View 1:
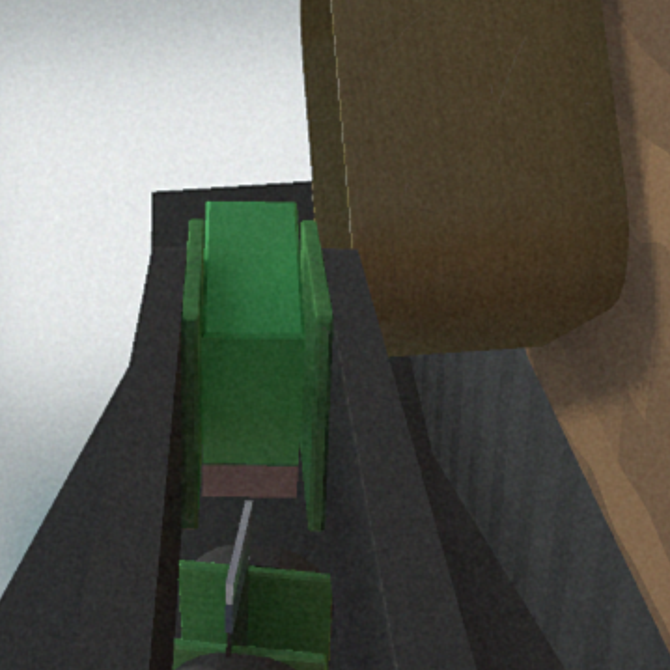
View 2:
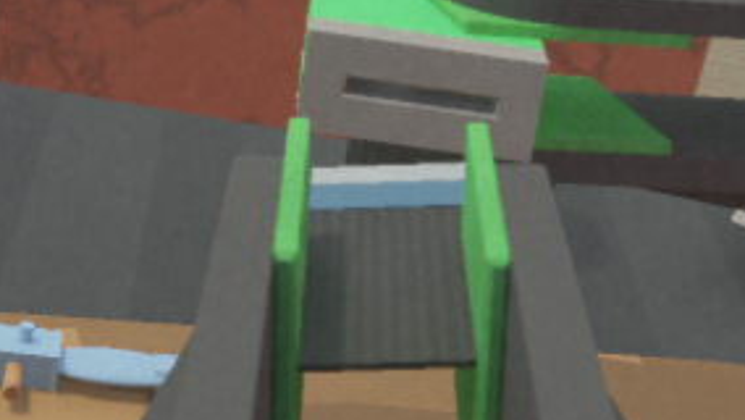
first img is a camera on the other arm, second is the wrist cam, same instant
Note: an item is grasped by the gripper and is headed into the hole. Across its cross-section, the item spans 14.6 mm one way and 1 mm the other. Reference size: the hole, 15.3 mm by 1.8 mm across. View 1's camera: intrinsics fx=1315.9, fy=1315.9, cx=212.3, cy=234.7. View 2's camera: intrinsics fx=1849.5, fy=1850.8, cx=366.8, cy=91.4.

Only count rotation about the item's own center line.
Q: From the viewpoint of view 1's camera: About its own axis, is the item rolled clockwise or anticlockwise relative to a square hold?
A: clockwise

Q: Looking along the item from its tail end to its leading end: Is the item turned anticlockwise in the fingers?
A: yes

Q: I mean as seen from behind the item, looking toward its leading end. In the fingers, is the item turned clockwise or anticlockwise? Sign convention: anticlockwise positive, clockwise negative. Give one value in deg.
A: 4

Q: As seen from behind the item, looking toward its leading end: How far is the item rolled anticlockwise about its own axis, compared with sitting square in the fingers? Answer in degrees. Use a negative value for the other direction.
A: 4
